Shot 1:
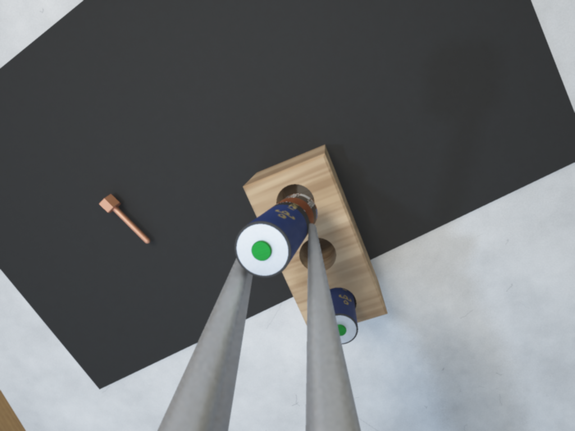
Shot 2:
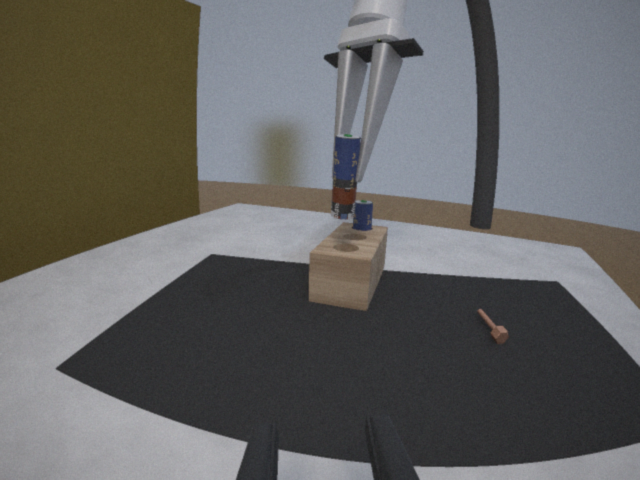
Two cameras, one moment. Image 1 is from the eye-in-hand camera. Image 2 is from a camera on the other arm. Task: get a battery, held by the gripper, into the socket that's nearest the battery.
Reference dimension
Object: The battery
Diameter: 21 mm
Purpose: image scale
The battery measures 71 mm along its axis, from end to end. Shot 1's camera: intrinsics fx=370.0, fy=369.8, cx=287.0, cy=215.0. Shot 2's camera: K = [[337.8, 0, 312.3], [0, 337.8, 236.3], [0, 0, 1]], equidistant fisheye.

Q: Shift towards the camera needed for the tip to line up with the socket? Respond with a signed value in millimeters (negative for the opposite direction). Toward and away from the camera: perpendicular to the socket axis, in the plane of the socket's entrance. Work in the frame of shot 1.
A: -3.4

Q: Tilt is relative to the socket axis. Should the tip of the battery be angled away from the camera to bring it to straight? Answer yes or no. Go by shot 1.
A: no

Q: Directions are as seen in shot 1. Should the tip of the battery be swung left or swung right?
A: It should be swung left.

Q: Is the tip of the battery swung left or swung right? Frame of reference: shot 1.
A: It's swung right.
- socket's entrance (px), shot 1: (295, 202)
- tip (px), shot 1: (298, 212)
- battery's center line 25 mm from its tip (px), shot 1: (288, 222)
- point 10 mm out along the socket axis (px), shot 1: (294, 207)
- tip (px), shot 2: (342, 215)
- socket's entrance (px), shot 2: (346, 247)
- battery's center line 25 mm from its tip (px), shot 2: (344, 188)
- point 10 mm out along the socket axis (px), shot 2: (346, 237)
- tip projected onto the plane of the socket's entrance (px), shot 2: (341, 247)
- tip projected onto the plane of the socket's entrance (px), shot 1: (301, 199)
